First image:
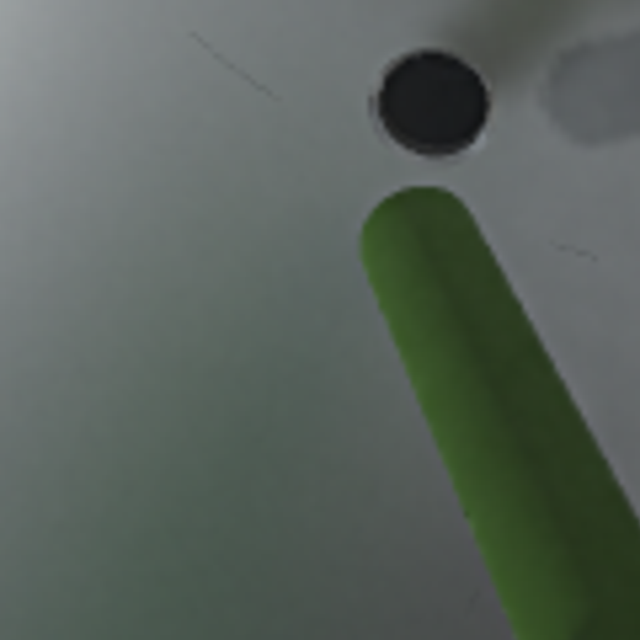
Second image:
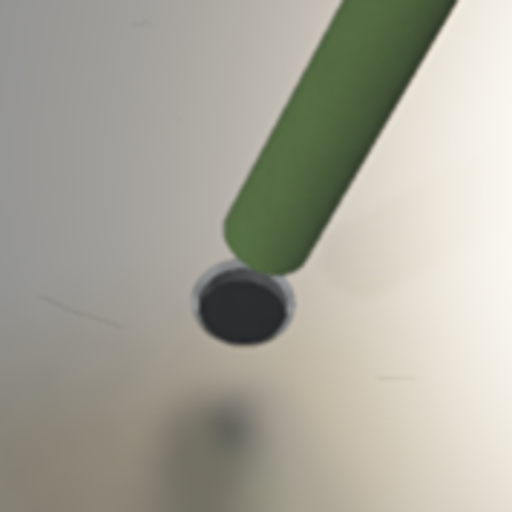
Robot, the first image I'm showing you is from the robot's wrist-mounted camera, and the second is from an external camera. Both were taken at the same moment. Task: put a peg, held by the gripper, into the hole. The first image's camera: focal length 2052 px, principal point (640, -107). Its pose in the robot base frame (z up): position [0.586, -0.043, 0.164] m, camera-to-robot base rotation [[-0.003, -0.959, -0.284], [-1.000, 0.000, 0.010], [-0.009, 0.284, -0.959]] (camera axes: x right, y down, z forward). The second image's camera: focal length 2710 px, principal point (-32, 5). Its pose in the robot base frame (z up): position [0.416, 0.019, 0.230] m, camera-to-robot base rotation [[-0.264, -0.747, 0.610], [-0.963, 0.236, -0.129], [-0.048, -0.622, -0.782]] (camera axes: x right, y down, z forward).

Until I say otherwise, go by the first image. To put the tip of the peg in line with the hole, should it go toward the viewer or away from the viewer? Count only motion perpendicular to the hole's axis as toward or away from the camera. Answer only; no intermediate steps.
toward
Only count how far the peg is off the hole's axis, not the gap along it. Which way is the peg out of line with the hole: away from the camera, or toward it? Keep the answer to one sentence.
It is out of line away from the camera.
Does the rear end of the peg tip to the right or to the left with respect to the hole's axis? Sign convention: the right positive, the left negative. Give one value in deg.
18
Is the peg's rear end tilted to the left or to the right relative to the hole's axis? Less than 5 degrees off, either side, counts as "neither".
right
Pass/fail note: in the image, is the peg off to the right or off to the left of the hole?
Off to the right
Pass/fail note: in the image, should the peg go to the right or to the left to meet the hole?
To the left
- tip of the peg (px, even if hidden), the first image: (414, 233)
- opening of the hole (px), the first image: (432, 108)
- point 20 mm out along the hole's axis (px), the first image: (397, 237)
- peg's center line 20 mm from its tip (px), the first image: (489, 390)
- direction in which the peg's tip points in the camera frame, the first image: [-0.30, -0.28, 0.91]
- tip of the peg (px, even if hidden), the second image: (261, 246)
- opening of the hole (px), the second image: (243, 302)
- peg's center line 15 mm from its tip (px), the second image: (327, 130)
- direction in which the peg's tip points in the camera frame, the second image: [-0.26, 0.66, 0.71]
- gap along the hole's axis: 13.1 mm
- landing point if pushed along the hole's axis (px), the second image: (256, 331)
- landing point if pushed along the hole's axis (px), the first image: (435, 150)
